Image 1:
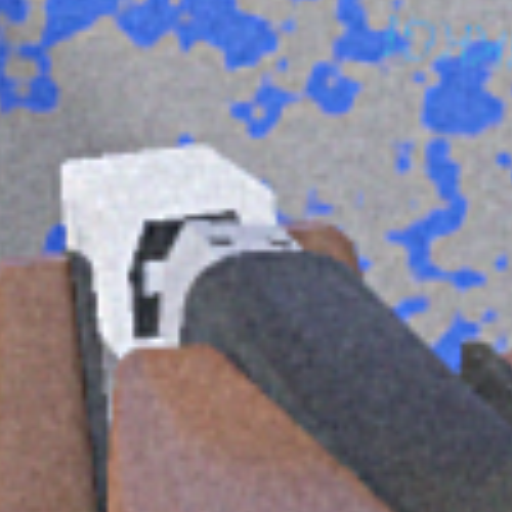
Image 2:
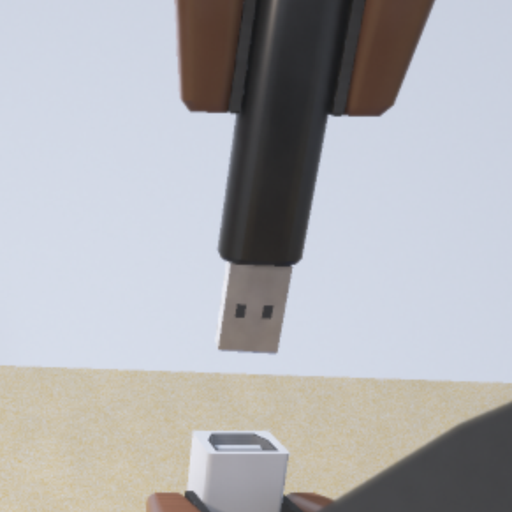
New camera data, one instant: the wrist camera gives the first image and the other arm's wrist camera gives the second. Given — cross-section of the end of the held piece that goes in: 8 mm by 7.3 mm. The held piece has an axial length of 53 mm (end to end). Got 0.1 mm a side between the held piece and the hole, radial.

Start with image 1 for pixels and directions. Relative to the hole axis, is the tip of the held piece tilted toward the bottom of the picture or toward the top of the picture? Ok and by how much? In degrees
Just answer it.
up, 5°
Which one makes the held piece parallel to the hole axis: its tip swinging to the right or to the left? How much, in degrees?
right, 1°
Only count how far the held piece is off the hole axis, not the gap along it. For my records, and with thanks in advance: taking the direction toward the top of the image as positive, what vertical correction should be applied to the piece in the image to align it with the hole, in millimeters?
-2 mm
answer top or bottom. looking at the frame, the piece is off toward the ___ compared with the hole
top
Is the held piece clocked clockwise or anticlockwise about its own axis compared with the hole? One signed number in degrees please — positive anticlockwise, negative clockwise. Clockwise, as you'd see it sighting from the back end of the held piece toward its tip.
-8
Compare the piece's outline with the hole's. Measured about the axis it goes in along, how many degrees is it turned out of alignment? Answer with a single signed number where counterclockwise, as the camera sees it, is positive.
-8 degrees
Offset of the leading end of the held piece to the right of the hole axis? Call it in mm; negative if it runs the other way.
-1
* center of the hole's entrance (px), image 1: (194, 274)
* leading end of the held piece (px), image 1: (225, 277)
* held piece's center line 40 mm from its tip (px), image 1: (402, 490)
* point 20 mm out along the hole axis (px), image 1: (253, 332)
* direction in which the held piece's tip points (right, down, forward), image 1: [-0.02, -0.34, 0.94]
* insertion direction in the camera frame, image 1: [0.00, -0.26, 0.96]
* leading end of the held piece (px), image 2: (244, 345)
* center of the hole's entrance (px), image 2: (239, 441)
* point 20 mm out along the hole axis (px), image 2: (256, 300)
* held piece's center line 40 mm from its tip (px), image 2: (296, 17)
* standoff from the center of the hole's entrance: 14 mm
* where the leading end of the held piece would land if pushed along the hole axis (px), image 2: (233, 437)
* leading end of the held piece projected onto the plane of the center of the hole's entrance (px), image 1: (187, 242)
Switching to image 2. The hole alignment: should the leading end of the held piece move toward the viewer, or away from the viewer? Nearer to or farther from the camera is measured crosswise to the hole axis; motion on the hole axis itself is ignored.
toward
